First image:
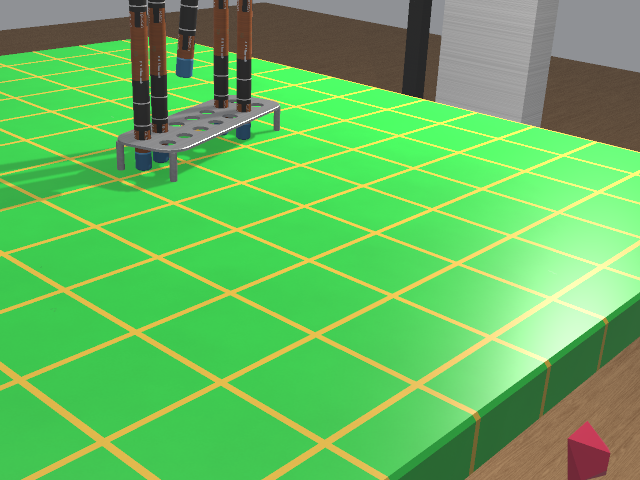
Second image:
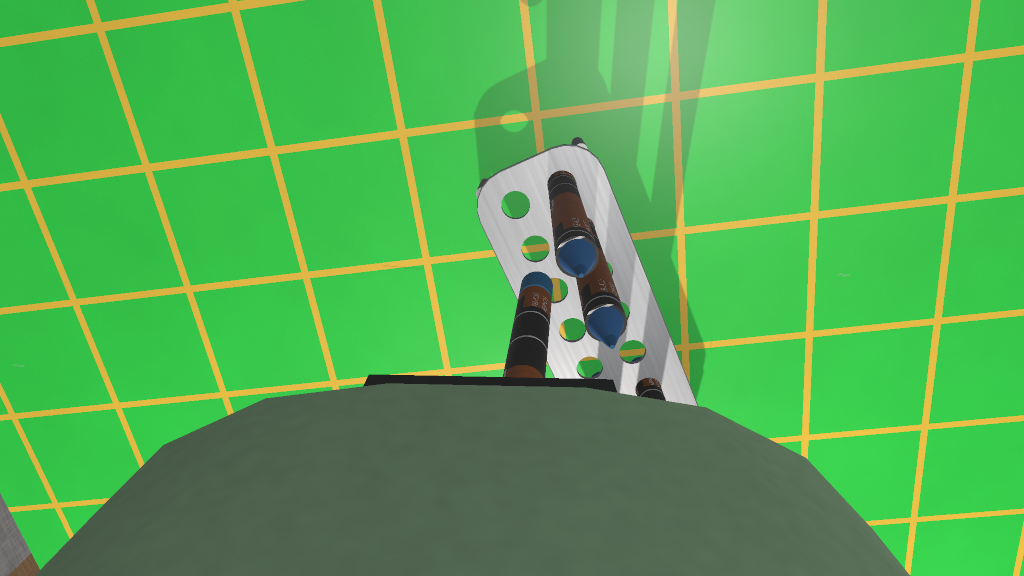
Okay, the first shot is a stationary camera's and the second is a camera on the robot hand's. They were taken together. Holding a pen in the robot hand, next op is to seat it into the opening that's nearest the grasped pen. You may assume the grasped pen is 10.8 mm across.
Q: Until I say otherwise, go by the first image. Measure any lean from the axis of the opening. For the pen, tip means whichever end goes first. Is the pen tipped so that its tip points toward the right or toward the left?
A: Its tip points toward the left.
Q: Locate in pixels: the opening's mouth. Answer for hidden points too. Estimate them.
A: (184, 135)
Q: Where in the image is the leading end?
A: (183, 76)
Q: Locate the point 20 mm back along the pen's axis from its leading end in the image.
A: (186, 45)
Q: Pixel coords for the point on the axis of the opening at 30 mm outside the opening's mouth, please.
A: (183, 91)
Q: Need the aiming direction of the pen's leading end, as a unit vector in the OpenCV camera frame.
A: [-0.14, 0.91, 0.39]
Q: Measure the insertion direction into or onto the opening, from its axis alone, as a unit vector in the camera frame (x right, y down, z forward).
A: [-0.04, 0.92, 0.39]
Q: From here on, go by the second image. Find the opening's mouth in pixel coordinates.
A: (535, 248)
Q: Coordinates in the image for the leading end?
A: (537, 284)
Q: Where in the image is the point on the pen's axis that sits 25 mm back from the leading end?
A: (532, 318)
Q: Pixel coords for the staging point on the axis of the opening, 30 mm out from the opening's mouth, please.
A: (535, 273)
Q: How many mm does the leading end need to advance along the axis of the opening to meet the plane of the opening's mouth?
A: 39.8 mm
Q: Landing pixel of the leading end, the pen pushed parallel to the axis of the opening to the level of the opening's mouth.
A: (536, 250)
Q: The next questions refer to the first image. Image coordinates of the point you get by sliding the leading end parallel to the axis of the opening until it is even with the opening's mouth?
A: (184, 135)
